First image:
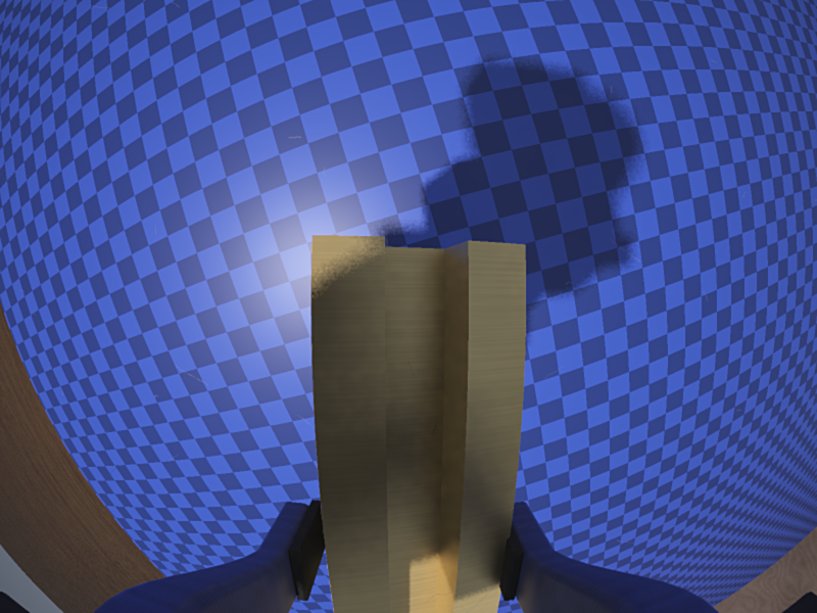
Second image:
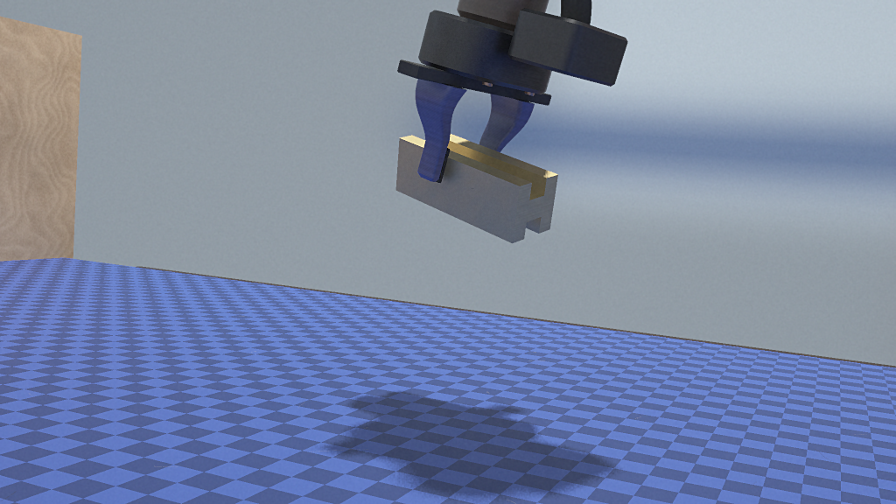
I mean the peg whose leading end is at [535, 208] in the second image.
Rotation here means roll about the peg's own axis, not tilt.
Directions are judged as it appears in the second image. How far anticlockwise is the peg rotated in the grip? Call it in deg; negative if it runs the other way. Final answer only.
+15
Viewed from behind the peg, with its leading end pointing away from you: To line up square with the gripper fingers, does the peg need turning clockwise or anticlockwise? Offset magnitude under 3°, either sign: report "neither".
Anticlockwise
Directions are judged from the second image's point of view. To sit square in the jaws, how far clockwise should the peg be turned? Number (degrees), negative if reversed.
+15
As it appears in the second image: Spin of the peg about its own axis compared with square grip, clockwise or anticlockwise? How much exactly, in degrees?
Anticlockwise, 15°
